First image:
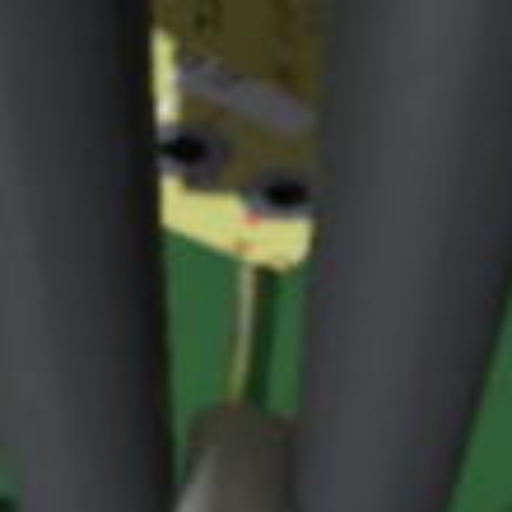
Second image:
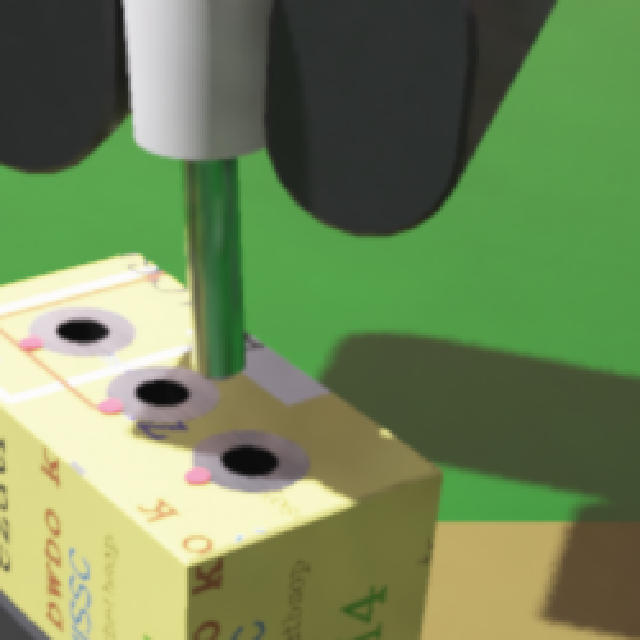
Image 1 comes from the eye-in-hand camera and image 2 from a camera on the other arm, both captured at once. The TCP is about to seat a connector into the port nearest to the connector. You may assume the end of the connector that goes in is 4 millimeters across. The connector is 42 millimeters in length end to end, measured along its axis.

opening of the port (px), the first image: (285, 195)
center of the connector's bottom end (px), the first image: (260, 268)
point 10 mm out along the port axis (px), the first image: (285, 279)
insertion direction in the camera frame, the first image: [0.02, -0.94, 0.34]
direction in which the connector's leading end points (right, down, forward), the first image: [0.11, -0.93, 0.35]
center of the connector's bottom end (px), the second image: (219, 372)
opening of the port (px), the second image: (249, 461)
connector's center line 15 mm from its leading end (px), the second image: (210, 176)
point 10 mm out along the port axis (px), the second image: (256, 346)
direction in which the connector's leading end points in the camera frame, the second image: [0.01, 0.78, 0.63]
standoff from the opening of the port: 0.8 cm
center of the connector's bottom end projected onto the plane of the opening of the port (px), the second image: (216, 463)
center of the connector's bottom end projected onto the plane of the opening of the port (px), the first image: (261, 202)
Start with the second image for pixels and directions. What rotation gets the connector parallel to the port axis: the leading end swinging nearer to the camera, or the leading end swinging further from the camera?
further
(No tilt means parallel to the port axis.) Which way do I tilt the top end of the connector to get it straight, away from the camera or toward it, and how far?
Toward the camera, 2 degrees
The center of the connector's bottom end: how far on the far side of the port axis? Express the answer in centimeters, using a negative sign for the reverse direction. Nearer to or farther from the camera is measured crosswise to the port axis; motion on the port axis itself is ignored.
-0.1
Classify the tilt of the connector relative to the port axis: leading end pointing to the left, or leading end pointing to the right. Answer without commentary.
right
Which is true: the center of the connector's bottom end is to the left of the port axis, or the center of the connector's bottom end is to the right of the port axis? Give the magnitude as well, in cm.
left, 0.3 cm
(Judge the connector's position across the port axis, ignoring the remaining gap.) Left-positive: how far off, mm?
3 mm
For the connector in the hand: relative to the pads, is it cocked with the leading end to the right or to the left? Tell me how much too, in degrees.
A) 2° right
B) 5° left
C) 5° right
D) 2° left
C
